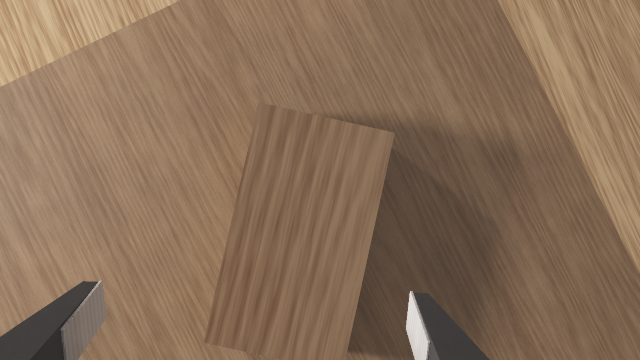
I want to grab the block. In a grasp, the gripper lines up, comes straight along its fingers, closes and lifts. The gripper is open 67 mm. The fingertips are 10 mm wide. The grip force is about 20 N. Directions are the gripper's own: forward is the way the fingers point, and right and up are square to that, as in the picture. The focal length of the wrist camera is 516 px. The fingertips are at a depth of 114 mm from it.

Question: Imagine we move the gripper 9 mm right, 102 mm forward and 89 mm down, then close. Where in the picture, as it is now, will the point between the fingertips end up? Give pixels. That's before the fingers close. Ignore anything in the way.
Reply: (298, 356)

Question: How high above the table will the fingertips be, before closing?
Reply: 7 mm

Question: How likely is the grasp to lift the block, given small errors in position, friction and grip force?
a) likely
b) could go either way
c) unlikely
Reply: c

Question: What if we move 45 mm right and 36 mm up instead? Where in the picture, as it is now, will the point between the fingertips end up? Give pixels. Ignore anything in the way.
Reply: (480, 158)

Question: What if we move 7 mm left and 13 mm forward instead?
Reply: (235, 276)
